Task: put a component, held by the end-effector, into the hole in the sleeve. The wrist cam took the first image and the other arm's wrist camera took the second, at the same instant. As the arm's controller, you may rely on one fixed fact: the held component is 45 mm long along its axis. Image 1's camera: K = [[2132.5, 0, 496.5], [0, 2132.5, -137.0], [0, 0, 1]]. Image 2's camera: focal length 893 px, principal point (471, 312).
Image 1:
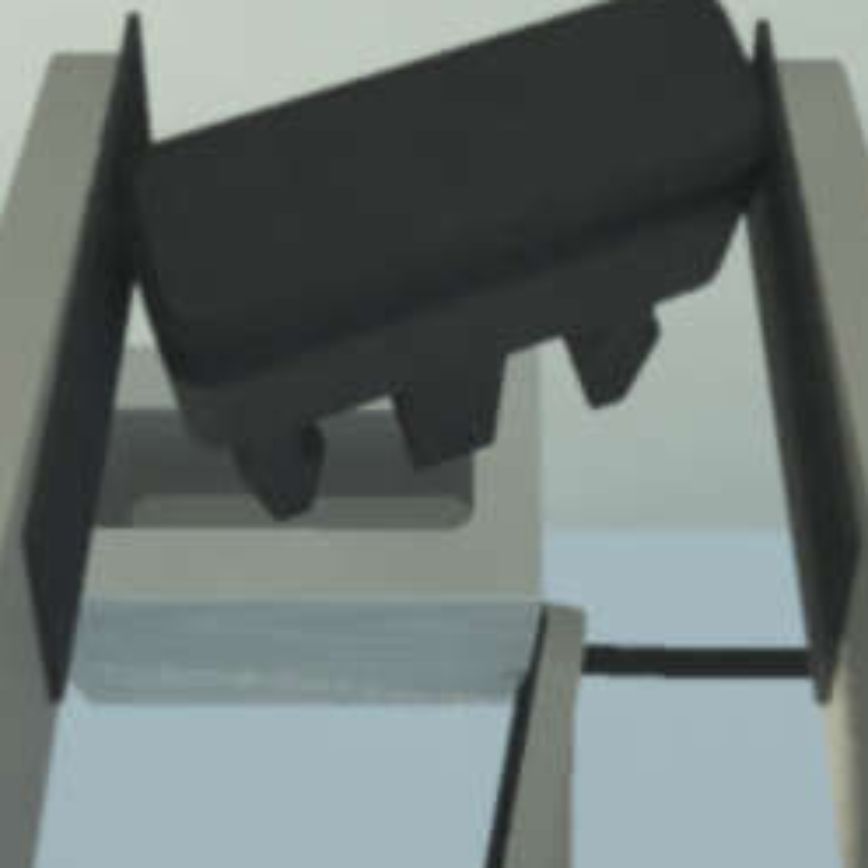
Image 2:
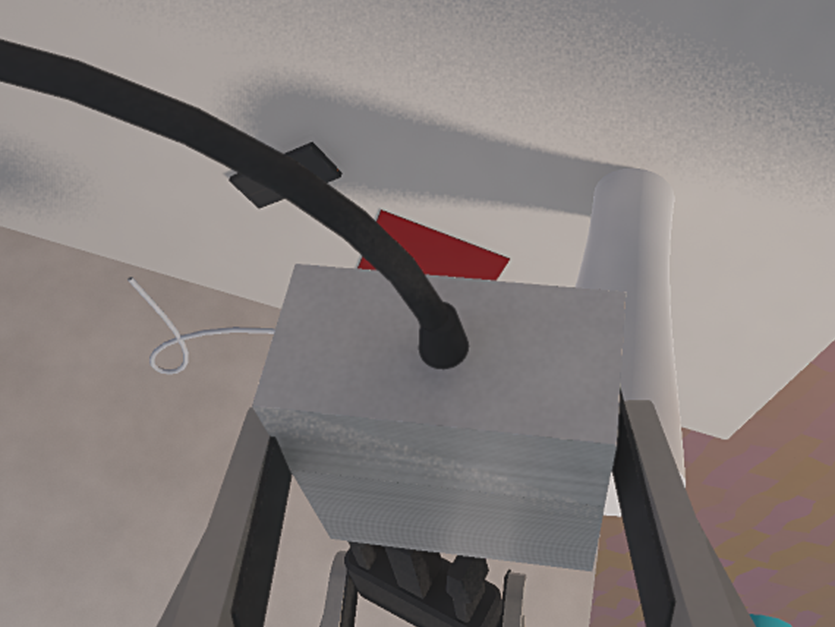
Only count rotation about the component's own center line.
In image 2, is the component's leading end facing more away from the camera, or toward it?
toward

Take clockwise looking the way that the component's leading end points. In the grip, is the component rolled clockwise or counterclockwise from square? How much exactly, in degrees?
counterclockwise, 20°

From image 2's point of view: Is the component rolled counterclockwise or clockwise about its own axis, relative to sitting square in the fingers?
clockwise

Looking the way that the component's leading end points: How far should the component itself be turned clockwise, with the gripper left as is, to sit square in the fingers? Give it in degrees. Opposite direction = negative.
20

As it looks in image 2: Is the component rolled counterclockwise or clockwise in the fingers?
clockwise
